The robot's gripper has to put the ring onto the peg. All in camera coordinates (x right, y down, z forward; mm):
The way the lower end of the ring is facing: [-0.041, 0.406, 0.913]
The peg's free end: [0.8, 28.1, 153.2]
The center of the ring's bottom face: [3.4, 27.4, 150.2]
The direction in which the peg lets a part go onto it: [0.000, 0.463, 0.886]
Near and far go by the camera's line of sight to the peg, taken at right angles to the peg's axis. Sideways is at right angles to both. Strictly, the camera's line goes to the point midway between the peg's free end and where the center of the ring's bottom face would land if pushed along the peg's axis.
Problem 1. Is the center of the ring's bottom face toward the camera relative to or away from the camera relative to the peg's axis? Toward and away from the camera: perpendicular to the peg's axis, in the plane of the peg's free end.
toward

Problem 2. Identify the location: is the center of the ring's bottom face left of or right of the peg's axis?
right

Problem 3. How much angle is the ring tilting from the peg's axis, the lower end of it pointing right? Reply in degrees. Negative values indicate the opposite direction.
-3

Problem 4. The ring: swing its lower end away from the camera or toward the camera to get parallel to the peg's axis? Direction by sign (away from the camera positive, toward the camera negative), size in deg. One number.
-4
